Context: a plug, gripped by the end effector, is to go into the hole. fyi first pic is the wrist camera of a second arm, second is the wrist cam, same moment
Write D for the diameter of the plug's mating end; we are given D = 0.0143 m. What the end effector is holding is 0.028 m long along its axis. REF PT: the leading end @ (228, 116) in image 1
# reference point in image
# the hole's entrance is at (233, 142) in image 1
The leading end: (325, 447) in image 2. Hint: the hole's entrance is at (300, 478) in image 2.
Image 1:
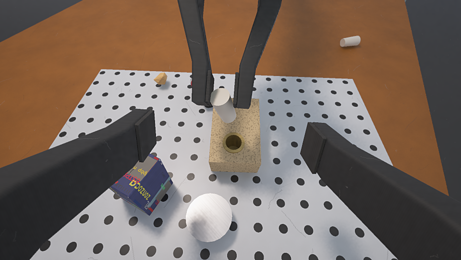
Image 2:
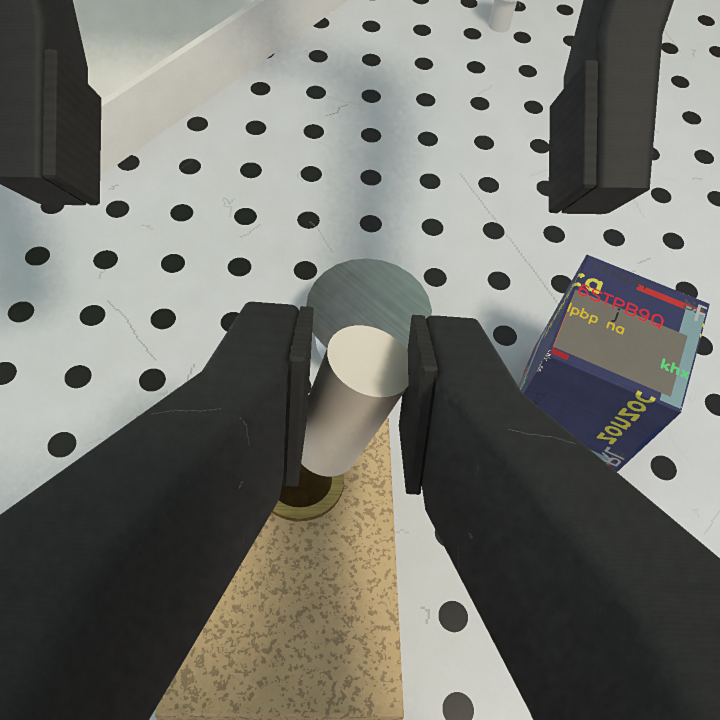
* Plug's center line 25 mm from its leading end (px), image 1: (220, 99)
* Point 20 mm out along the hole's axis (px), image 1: (234, 133)
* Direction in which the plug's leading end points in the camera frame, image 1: [0.23, 0.44, 0.87]
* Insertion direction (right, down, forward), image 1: [-0.01, 0.44, 0.90]
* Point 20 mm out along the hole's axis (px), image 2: (301, 430)
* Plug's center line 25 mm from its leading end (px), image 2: (365, 370)
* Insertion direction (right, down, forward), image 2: [-0.07, 0.64, 0.76]
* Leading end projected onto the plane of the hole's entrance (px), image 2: (320, 519)
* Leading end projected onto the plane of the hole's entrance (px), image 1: (228, 131)
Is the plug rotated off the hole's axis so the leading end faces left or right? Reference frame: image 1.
Right
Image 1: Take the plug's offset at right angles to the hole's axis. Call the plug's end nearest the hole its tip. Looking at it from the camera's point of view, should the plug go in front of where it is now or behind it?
front
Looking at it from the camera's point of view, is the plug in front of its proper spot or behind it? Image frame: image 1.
behind
